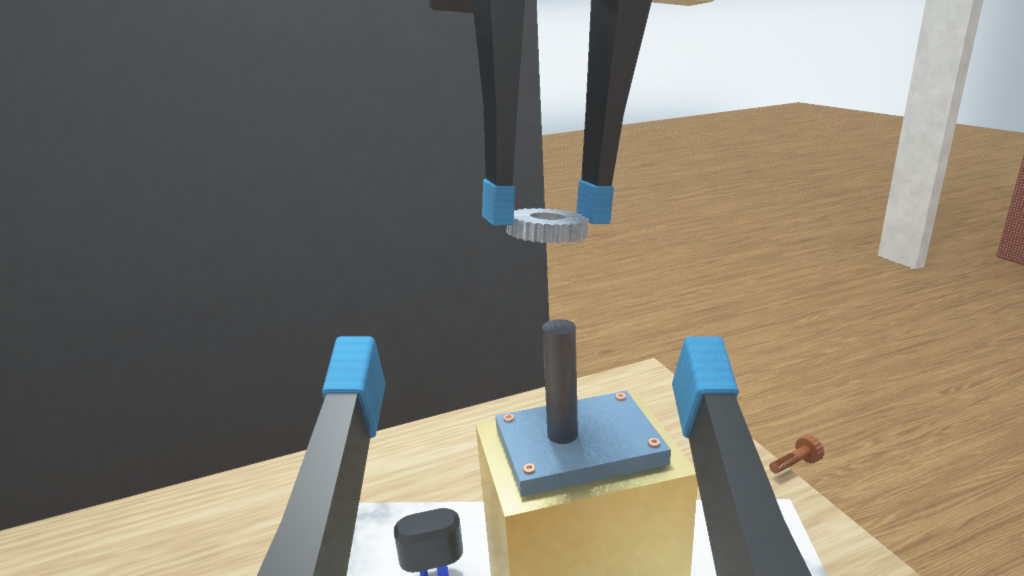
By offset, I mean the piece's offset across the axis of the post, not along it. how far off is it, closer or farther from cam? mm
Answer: farther, 2.5 mm
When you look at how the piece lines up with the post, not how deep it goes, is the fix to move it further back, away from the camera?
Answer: No
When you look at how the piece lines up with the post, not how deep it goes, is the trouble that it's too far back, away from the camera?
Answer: Yes
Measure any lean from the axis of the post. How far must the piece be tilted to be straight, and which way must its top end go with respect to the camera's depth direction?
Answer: 6 degrees, top end toward the camera
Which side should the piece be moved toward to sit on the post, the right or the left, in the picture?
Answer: right
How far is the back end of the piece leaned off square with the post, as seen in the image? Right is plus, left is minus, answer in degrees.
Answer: 6°
